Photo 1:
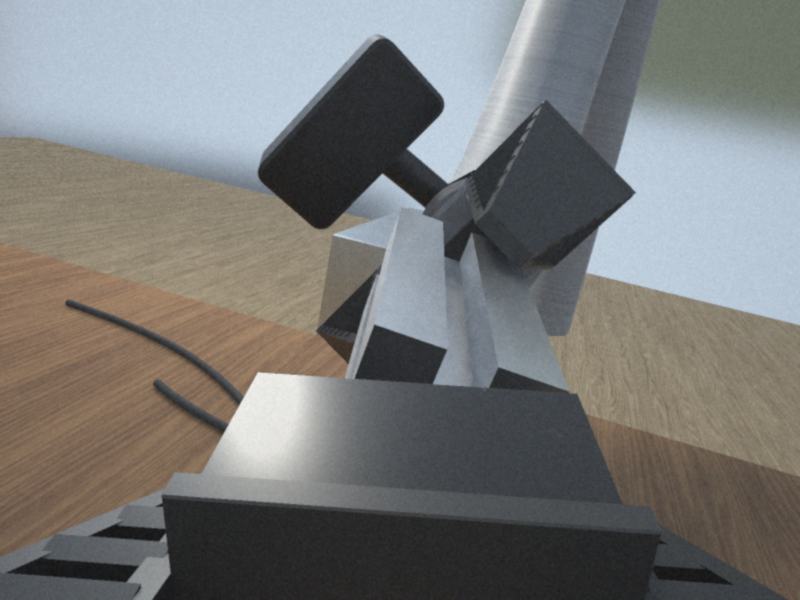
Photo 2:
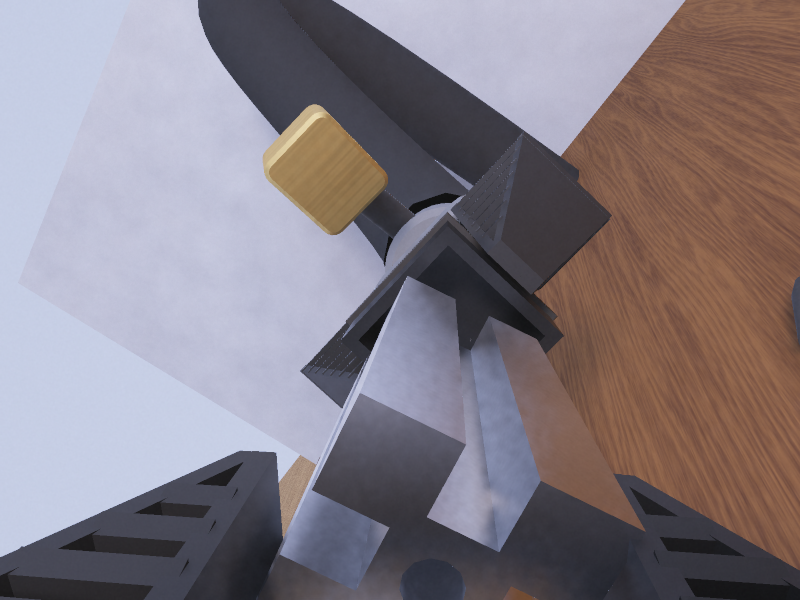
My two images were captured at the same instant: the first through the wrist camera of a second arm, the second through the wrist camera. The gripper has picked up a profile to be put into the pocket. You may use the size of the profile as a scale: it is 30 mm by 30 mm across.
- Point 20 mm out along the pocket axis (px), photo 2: (451, 362)
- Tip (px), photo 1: (436, 441)
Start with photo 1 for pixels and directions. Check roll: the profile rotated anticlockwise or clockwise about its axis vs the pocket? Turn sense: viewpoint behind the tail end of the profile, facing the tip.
Anticlockwise
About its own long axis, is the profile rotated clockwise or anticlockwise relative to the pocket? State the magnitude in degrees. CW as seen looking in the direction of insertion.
Anticlockwise, 17 degrees
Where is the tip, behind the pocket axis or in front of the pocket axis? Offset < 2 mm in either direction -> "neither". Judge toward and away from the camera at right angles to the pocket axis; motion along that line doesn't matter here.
neither
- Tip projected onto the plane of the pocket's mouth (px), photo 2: (440, 349)
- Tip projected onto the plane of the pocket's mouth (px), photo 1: (436, 514)
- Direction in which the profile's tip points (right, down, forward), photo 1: [-0.05, 0.36, -0.93]
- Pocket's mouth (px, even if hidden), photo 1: (408, 512)
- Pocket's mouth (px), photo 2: (450, 338)
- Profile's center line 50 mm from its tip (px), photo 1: (436, 314)
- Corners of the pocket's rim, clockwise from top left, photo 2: (448, 245), (545, 336), (453, 426), (358, 340)
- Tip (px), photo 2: (440, 369)
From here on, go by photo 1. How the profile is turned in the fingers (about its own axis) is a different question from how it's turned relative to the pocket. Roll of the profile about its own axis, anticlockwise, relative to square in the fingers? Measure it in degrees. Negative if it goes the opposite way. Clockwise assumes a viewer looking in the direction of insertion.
-24
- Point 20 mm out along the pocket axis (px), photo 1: (413, 426)
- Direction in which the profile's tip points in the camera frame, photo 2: [0.07, -0.19, 0.98]
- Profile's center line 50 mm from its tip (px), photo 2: (436, 478)
